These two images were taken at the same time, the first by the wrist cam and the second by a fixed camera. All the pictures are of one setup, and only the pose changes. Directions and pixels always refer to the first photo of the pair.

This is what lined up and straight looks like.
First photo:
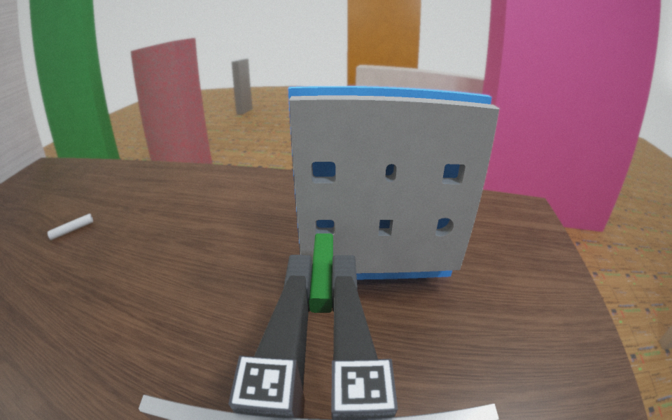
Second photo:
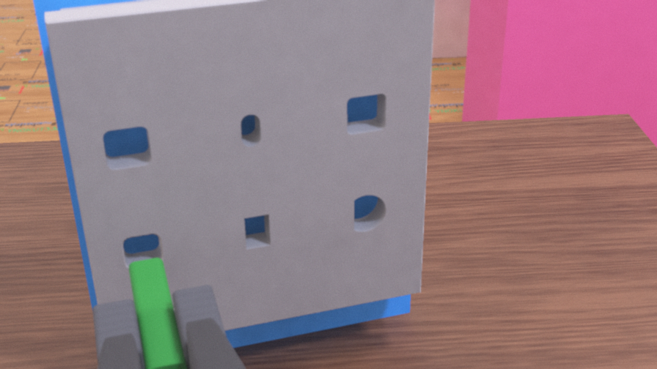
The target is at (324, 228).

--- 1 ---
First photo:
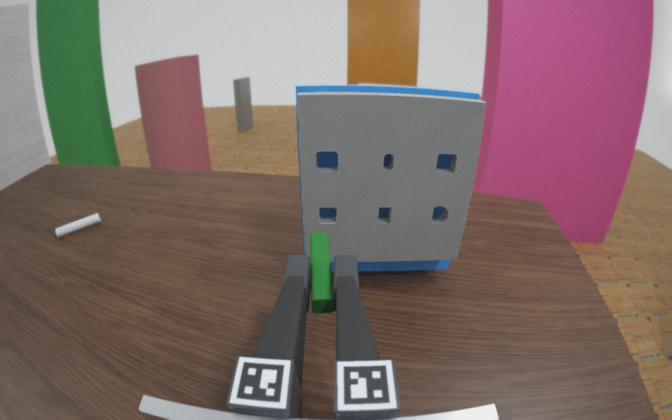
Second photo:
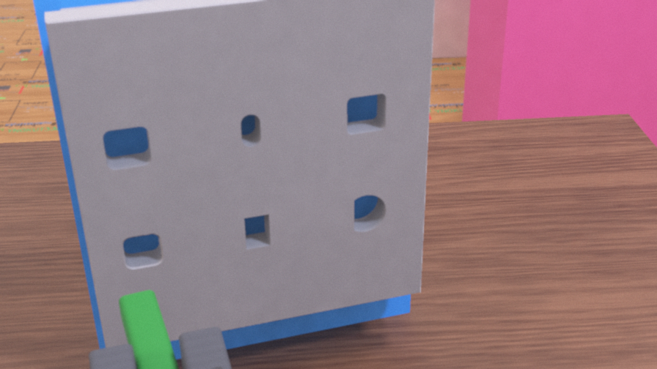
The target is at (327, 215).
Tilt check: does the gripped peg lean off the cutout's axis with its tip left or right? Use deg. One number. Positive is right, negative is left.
-5

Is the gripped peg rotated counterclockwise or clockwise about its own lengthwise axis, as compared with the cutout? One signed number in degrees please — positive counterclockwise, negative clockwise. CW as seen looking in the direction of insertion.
0

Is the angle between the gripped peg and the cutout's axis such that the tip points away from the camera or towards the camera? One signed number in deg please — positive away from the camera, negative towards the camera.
-5

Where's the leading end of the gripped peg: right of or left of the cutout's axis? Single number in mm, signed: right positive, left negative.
-3.7

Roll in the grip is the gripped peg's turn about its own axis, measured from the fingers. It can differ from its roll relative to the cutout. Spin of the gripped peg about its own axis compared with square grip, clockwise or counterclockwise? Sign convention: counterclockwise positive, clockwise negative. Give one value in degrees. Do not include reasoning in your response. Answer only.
0

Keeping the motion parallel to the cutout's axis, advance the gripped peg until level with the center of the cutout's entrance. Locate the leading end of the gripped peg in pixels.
(321, 215)

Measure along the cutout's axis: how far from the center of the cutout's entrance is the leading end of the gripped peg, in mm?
24.0 mm

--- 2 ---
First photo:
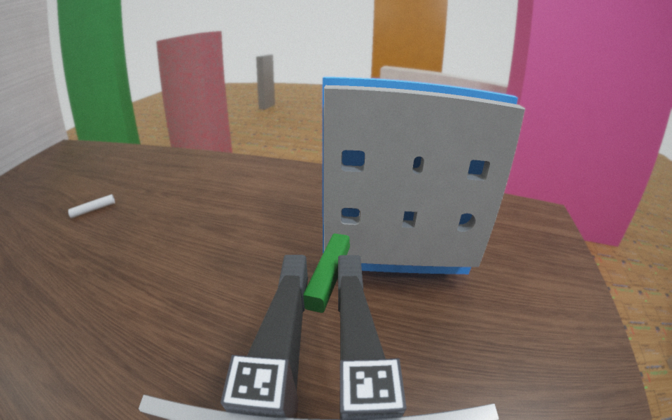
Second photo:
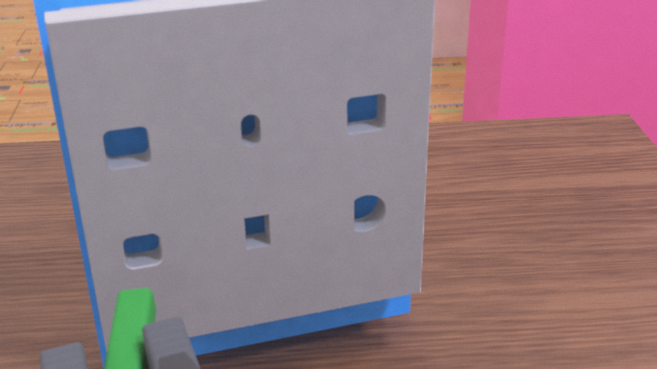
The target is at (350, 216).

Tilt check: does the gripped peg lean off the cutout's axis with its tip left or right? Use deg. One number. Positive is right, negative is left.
11

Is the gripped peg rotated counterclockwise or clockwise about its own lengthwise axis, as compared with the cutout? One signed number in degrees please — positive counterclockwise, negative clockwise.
3

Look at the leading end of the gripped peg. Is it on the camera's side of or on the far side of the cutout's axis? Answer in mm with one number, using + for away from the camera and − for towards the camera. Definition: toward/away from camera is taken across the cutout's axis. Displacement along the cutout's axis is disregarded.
3.7

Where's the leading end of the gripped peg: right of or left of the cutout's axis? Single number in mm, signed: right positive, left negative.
-3.6

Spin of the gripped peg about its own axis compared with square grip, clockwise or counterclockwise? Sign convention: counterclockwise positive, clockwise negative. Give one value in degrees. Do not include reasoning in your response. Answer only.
2

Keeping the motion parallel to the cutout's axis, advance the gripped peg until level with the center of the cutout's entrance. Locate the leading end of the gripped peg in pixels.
(343, 221)

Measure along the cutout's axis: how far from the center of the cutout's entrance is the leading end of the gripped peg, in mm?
17.7 mm

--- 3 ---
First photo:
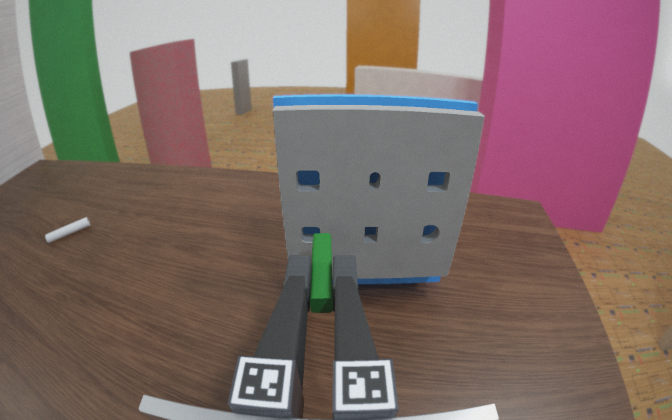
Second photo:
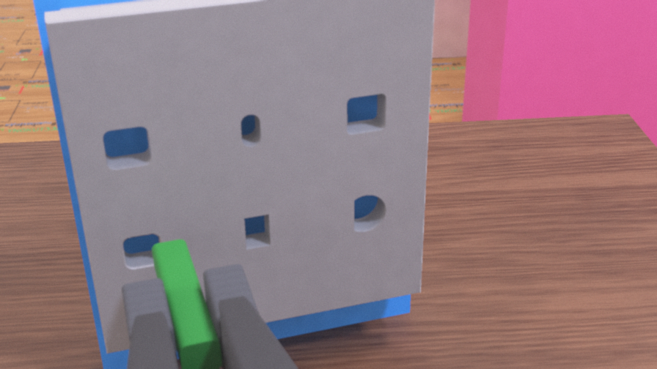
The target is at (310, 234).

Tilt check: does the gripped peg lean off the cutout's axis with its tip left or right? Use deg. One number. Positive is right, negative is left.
-2

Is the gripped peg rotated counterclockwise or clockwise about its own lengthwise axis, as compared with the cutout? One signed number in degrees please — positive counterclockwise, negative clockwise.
0

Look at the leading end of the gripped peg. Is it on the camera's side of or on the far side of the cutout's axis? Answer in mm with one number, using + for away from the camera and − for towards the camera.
-5.0

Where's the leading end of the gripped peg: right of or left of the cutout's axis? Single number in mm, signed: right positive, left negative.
6.1

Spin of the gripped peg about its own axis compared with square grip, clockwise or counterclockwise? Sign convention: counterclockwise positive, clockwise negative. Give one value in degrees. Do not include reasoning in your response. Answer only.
0

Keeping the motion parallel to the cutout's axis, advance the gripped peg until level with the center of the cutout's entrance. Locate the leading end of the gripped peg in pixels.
(323, 228)

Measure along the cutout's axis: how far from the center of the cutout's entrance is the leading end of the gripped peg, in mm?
10.4 mm

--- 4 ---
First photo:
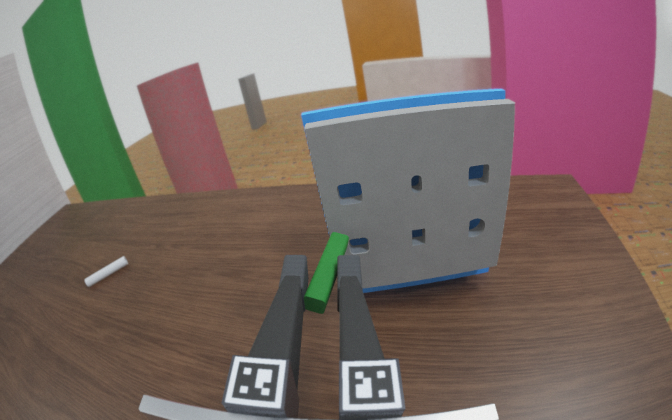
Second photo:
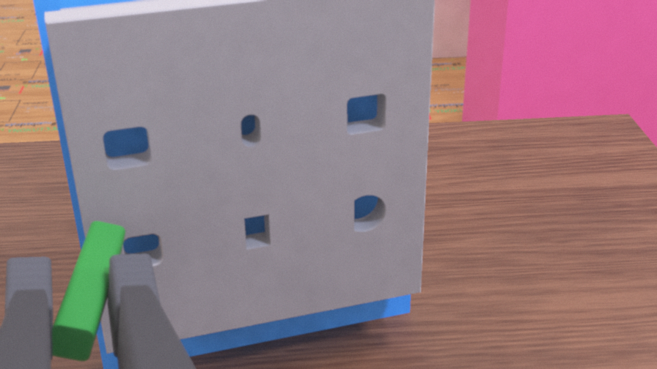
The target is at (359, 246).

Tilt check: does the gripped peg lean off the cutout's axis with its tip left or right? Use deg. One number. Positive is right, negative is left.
14

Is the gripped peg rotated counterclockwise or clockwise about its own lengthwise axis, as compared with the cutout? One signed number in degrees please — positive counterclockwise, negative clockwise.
-17

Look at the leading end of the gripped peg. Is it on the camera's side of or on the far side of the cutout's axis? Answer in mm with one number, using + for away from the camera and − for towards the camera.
-9.6

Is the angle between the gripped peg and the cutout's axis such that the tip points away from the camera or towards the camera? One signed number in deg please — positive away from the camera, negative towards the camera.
-1

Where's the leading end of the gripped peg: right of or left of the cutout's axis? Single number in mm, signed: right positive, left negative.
-9.9

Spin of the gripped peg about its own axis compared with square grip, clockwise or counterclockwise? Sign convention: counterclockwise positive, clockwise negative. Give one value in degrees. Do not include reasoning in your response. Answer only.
-7

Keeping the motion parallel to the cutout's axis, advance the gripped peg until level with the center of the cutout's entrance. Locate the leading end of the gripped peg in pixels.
(339, 232)

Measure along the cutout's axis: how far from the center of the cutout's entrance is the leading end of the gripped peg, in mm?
6.5 mm

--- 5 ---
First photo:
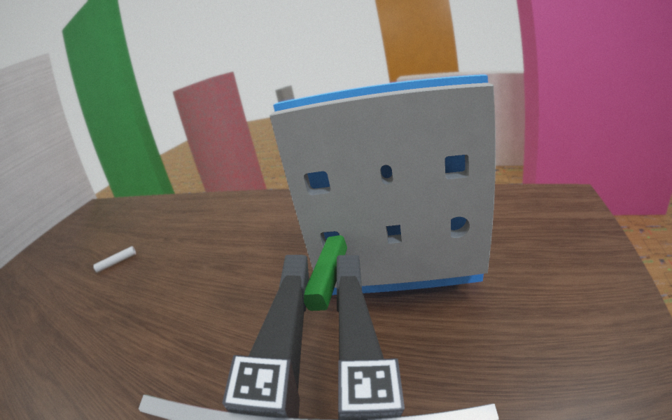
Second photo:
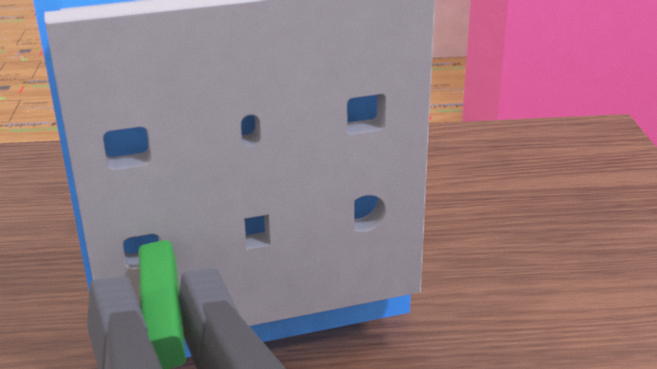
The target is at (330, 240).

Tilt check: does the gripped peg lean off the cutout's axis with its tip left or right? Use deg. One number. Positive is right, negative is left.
5

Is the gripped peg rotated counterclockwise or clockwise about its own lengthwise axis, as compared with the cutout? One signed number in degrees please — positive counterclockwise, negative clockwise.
7

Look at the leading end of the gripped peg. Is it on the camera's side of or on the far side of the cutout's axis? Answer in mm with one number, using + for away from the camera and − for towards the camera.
-1.2

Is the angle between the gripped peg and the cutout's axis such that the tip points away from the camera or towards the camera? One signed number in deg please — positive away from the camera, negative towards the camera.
0

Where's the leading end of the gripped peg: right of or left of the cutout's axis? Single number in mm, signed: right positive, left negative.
3.4

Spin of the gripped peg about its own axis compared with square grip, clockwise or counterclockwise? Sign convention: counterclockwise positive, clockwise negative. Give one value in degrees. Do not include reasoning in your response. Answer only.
17

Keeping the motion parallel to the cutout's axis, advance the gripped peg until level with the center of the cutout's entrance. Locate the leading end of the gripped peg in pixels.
(337, 239)

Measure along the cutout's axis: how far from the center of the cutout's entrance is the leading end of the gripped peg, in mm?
3.3 mm
